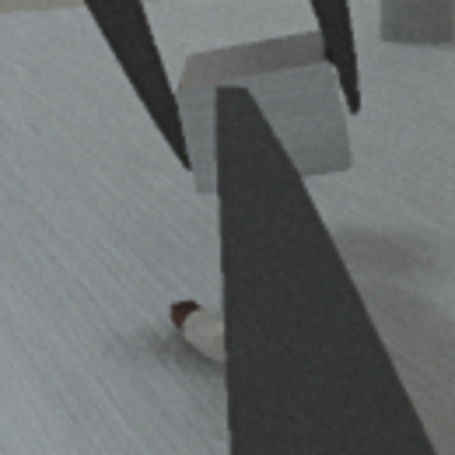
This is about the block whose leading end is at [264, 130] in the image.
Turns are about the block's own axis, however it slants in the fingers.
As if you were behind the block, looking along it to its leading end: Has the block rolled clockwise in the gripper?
no
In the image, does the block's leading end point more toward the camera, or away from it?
toward
